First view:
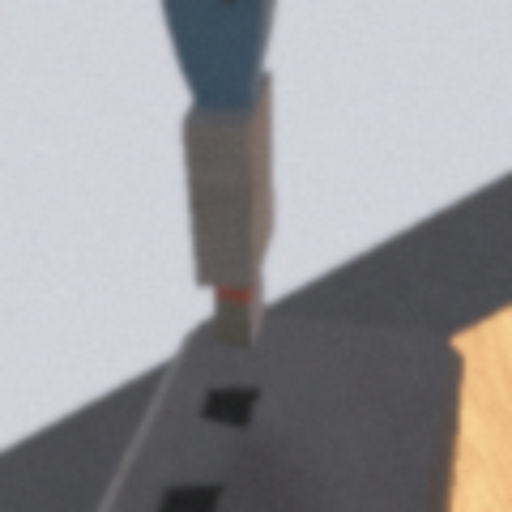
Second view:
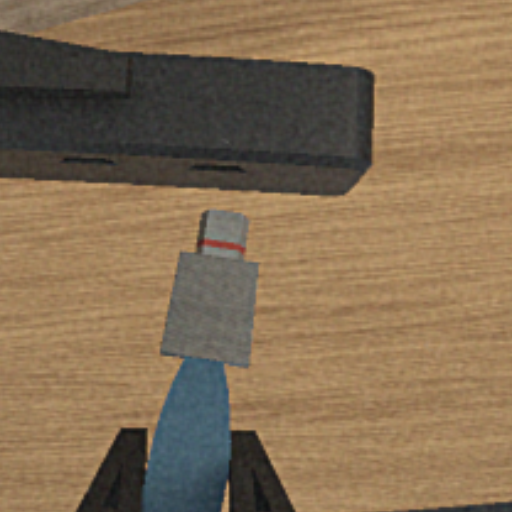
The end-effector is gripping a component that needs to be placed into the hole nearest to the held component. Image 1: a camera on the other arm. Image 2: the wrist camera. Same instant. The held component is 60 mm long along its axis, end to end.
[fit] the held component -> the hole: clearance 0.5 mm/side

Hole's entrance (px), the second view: (218, 168)
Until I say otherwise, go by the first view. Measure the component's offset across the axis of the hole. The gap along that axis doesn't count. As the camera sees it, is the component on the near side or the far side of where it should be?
the far side
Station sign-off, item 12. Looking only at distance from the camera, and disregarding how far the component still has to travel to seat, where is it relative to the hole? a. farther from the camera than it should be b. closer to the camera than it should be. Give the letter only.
a
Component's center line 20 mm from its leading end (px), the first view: (229, 132)
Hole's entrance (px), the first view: (229, 404)
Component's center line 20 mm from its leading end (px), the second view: (207, 338)
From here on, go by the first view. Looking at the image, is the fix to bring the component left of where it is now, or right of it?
The fix is to bring it left.
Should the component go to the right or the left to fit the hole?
It should go to the left.
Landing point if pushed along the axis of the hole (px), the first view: (237, 397)
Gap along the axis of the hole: 7.0 mm
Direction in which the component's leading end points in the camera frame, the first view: [0.04, 0.90, 0.44]
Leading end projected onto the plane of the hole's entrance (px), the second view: (228, 169)
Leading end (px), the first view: (239, 329)
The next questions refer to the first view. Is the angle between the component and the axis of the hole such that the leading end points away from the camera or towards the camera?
Away
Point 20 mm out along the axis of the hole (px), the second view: (211, 294)
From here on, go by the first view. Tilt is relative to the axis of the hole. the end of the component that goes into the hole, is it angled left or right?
right
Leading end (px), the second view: (226, 213)
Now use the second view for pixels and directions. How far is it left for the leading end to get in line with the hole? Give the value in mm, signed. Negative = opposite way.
1.7
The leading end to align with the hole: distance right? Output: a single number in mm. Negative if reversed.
-1.7
